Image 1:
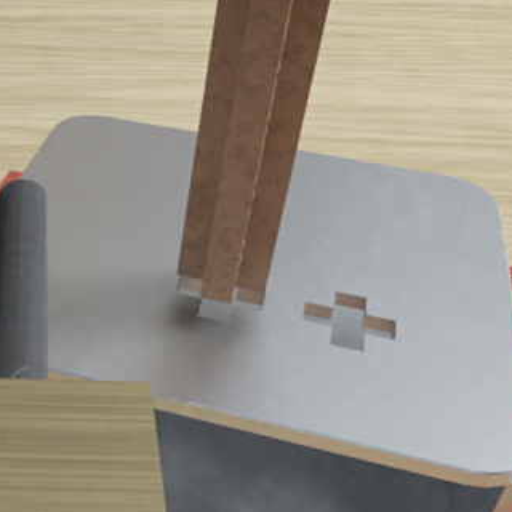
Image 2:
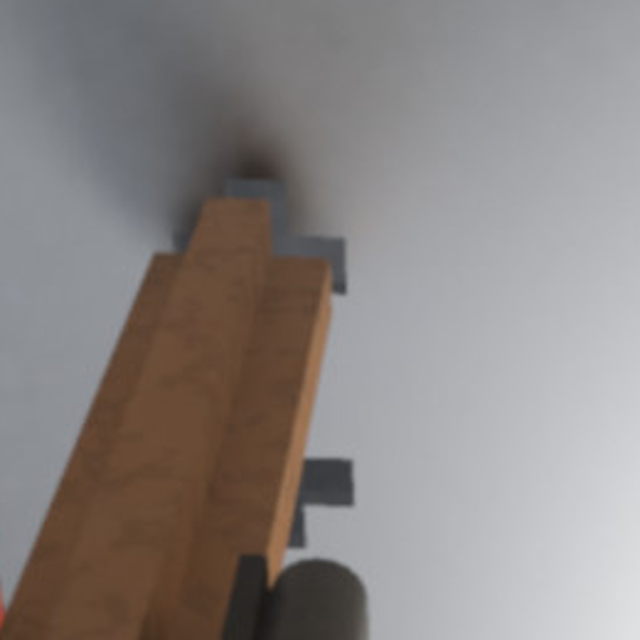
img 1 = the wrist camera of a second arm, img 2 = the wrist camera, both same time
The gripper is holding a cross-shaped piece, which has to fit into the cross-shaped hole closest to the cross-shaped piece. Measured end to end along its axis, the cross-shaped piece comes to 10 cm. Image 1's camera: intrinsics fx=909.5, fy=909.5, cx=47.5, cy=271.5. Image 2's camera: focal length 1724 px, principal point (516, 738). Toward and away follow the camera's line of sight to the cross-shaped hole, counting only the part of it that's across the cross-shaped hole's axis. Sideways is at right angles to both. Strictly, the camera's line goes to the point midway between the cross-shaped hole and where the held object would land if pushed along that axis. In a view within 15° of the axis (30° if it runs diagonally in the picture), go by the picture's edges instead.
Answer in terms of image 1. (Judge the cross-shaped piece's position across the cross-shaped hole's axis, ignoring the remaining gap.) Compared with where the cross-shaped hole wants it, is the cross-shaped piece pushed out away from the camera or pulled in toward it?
Pulled in

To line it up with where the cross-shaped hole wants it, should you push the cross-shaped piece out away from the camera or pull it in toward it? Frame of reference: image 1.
Push out

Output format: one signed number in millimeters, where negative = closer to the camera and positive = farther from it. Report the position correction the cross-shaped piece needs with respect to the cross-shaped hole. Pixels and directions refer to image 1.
1.2
